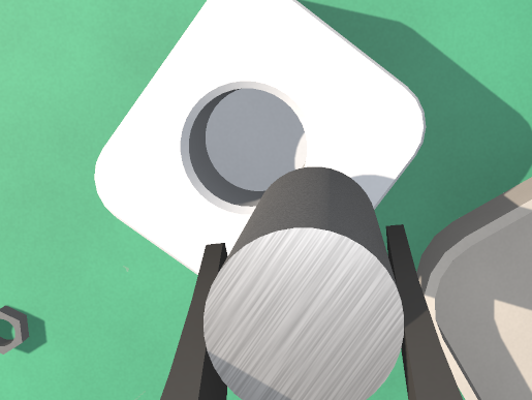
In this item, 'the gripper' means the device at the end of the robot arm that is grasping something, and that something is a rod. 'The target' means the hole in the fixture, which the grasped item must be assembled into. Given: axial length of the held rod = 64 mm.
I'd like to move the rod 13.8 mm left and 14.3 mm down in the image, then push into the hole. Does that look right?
No. That move goes the wrong way. Move the rod 13.8 mm left and 14.3 mm up in the image. Then guide it straight in.
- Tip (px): x=315, y=228
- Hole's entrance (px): x=247, y=148
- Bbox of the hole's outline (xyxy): [187, 88, 306, 207]
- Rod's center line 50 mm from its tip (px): x=307, y=296
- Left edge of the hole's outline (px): x=187, y=149
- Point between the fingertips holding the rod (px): x=307, y=248
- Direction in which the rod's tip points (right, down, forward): [-0.03, -0.19, 0.98]
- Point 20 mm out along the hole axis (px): x=236, y=159

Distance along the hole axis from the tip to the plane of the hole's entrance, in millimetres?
Unclear when looking along the axis: roughly 1 to 19 mm. A side view would help.
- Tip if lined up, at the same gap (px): x=241, y=154
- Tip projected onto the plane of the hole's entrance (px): x=316, y=218
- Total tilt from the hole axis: 0 degrees
